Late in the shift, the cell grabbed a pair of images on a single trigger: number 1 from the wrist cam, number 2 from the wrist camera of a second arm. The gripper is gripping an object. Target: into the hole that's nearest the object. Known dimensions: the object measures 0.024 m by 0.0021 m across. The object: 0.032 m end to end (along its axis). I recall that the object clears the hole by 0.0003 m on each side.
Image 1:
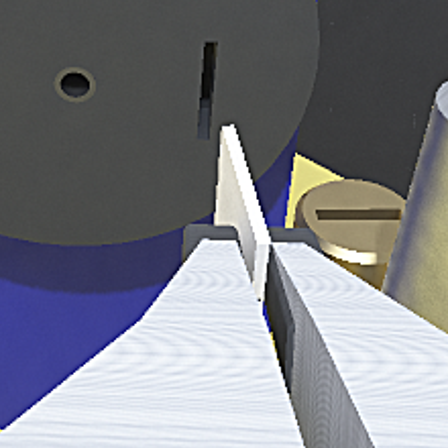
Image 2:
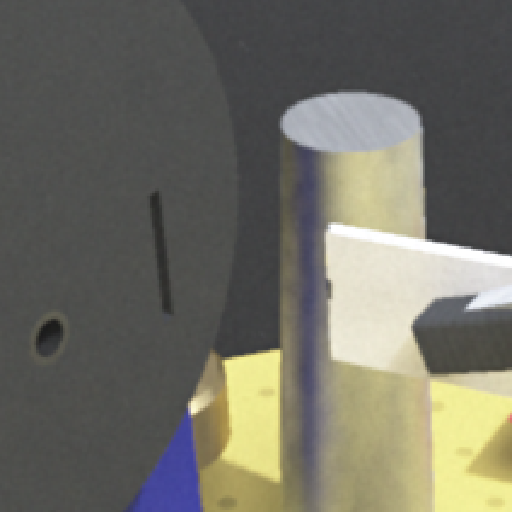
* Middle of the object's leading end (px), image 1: [223, 178]
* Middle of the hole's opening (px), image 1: [206, 92]
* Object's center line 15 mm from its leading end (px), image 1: [238, 231]
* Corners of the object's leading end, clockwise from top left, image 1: [221, 124], [233, 124], [224, 229], [213, 230]
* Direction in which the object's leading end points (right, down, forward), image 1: [-0.15, -0.49, 0.86]
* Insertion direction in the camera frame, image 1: [0.00, -0.49, 0.87]
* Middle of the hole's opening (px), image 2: [161, 258]
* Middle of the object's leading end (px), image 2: [330, 293]
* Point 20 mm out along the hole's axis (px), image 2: [259, 290]
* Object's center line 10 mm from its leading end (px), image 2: [388, 305]
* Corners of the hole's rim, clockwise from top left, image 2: [148, 196], [159, 189], [173, 316], [164, 323]
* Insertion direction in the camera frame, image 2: [-0.86, -0.30, 0.41]
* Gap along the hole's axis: 31.8 mm
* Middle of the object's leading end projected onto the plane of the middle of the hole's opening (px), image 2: [170, 242]
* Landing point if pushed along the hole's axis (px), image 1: [220, 86]
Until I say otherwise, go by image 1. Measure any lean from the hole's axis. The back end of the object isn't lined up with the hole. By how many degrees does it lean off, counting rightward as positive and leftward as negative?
+8.5°
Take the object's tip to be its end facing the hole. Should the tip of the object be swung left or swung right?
It should be swung right.
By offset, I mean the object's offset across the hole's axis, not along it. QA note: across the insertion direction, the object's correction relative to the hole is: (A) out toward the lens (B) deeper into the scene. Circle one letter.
B
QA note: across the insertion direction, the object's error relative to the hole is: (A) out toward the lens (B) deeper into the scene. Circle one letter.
A
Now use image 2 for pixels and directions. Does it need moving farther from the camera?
No.
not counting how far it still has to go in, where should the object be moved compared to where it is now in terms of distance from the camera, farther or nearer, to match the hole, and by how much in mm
nearer, 1.2 mm
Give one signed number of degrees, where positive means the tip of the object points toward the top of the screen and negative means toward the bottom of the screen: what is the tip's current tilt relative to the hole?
-5.6
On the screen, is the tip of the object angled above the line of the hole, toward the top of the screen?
No
